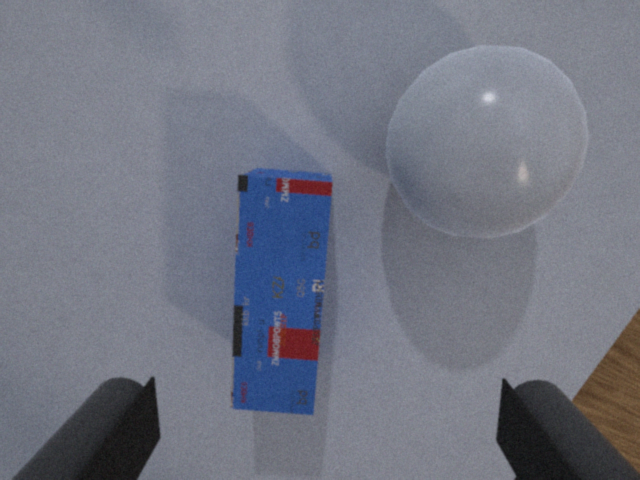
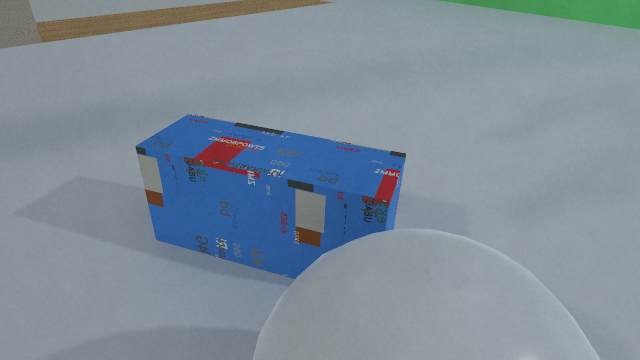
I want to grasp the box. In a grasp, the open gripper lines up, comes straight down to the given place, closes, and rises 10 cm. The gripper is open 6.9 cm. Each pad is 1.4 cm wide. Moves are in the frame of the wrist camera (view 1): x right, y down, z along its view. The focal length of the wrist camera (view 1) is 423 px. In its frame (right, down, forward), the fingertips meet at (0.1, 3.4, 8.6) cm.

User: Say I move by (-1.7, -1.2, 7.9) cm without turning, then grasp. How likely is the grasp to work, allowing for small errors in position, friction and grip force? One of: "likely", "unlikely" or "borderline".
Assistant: borderline

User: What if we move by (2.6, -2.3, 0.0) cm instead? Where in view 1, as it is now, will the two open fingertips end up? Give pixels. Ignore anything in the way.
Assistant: (286, 296) and (628, 297)

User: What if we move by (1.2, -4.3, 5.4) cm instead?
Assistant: (257, 214) and (466, 214)
